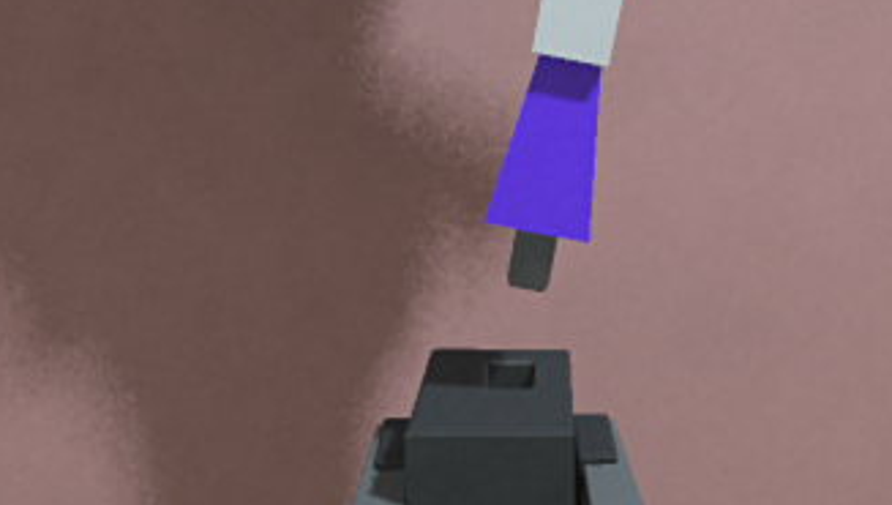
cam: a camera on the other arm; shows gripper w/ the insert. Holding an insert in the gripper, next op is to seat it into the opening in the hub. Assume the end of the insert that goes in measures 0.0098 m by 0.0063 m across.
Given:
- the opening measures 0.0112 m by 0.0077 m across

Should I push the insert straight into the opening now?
No. Tilt the insert's back end 10° left, pivoting on its leading end. Twist it 2° counterclockwise, as seen from its back end. Move the insert 2.9 mm left and 3.5 mm away from the camera. Then slide it straight in.

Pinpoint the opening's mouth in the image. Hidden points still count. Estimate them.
(510, 373)

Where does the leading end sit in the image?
(527, 281)

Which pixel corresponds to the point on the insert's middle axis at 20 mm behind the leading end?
(552, 153)

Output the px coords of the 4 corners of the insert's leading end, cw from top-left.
(512, 270), (546, 276), (543, 293), (508, 286)

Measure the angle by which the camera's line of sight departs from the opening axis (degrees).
68

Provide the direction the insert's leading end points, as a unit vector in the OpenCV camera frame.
[-0.19, 0.93, 0.31]

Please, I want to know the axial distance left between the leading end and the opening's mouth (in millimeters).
16.6

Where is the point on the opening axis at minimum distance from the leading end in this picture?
(509, 275)

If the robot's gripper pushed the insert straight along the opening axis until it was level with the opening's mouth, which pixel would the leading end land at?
(528, 382)

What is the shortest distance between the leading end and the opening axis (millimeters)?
4.5
